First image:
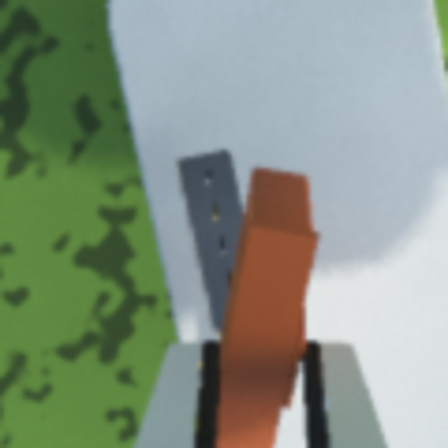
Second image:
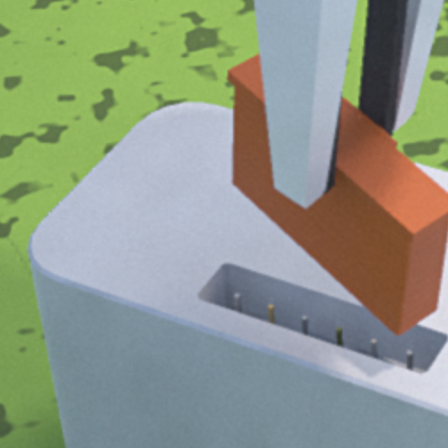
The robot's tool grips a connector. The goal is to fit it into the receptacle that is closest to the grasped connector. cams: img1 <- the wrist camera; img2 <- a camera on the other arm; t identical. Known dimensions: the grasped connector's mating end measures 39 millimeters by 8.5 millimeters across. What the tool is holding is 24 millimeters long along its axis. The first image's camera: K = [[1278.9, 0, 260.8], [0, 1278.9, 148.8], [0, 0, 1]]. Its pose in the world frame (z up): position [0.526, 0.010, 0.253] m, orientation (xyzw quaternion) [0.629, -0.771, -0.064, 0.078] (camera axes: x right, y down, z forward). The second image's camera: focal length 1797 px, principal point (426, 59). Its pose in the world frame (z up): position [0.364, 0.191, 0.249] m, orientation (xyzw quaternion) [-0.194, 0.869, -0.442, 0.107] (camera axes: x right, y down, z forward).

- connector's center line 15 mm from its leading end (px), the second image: (337, 177)
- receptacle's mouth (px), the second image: (321, 316)
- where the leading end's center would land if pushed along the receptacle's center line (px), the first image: (255, 266)
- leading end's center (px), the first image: (257, 287)
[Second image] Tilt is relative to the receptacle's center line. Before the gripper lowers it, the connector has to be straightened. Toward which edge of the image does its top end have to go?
Left
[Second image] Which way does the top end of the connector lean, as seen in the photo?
Right
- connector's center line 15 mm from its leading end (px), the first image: (257, 335)
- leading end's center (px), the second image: (331, 244)
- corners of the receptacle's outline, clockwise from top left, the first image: (172, 160), (230, 148), (279, 381), (224, 393)
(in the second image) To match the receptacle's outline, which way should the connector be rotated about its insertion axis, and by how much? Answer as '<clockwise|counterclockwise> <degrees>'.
counterclockwise 21
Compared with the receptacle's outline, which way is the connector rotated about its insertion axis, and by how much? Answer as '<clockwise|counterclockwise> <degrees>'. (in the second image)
clockwise 21
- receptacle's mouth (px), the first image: (227, 273)
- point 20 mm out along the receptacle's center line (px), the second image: (314, 217)
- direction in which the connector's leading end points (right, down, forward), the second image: [-0.09, 0.73, 0.68]
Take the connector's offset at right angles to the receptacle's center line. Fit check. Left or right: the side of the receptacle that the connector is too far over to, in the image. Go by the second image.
Right
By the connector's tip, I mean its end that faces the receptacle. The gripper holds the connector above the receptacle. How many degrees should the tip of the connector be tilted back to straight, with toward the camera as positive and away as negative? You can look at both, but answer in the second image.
+8°
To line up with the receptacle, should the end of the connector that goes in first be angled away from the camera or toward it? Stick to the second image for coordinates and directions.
toward
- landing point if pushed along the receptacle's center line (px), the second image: (335, 297)
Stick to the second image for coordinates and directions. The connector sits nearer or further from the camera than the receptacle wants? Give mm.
Further, 4.0 mm.
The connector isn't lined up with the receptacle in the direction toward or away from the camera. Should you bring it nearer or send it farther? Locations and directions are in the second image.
Nearer
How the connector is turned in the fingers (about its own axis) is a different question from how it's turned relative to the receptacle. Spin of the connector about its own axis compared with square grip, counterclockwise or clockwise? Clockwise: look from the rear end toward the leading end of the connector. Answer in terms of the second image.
clockwise
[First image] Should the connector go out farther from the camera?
Yes
